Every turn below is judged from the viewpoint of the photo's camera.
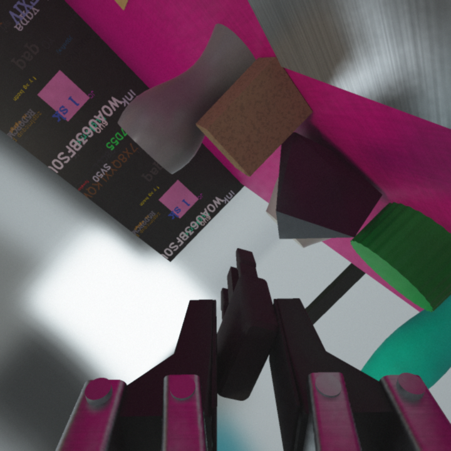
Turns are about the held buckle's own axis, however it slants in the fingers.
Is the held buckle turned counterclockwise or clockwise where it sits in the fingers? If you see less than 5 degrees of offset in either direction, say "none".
clockwise
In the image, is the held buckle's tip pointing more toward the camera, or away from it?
away
